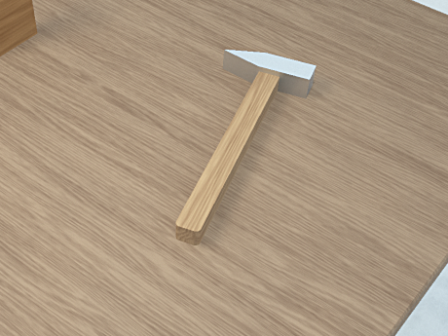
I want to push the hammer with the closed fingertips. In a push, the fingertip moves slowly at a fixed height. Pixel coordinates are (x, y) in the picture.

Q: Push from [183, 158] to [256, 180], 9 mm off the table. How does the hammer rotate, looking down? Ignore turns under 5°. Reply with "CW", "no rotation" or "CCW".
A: CCW

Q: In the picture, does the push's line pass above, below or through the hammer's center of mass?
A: Below it

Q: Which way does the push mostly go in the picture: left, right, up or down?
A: right
